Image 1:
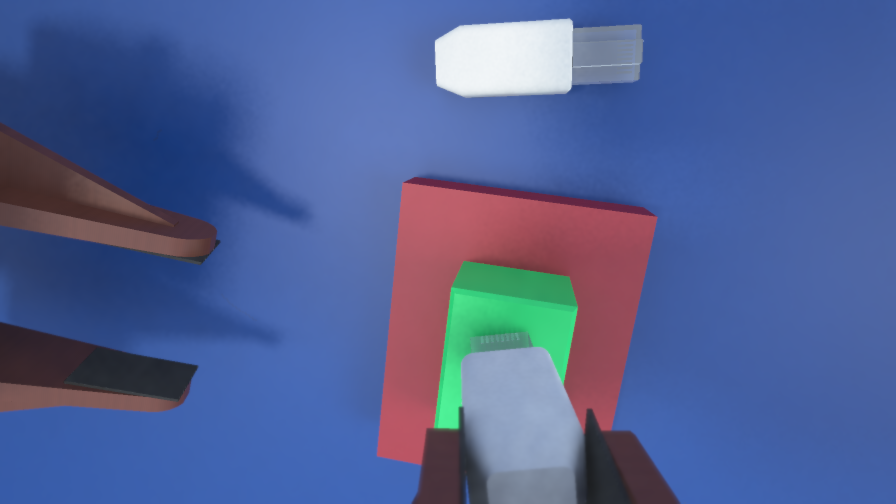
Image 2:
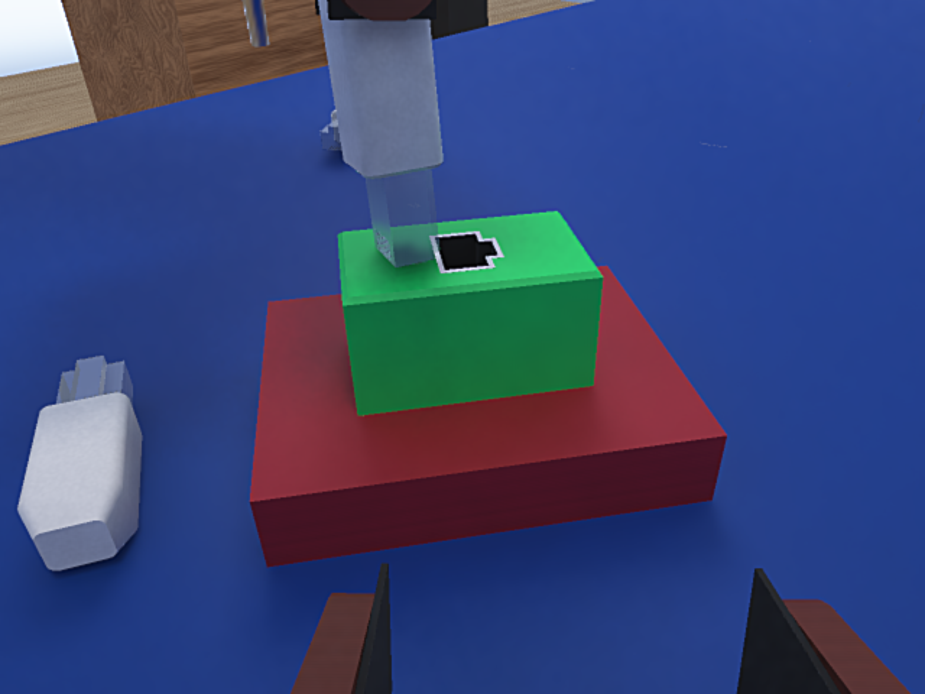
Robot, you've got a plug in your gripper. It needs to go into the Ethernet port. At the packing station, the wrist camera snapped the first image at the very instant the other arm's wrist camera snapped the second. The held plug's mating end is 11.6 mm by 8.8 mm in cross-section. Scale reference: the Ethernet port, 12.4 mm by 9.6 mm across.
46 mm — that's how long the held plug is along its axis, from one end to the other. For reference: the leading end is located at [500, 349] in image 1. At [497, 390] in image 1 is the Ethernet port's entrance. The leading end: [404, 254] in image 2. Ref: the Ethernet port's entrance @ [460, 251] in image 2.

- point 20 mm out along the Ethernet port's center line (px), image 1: [490, 446]
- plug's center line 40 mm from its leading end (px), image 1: [526, 471]
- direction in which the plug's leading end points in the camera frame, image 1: [0.01, -0.21, 0.98]
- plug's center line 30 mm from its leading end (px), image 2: [379, 63]
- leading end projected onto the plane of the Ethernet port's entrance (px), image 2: [404, 259]
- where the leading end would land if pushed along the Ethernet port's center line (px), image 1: [500, 347]

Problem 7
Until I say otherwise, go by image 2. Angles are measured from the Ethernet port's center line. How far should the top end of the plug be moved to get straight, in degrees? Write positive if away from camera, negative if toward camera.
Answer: -7°

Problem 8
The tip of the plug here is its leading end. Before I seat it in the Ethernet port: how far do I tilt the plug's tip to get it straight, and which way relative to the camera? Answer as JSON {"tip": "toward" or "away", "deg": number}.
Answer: {"tip": "away", "deg": 7}

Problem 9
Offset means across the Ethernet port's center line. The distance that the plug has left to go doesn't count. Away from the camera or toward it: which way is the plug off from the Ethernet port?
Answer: toward

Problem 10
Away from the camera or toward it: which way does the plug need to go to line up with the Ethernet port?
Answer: away

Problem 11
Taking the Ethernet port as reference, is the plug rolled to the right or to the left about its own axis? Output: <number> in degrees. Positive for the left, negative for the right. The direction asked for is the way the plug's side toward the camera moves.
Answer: -13

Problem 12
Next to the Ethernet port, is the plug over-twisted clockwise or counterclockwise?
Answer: counterclockwise

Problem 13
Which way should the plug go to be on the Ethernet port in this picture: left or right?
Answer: right

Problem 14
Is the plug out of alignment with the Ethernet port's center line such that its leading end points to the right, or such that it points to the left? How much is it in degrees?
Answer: right, 3°

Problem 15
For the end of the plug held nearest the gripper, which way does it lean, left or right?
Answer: left
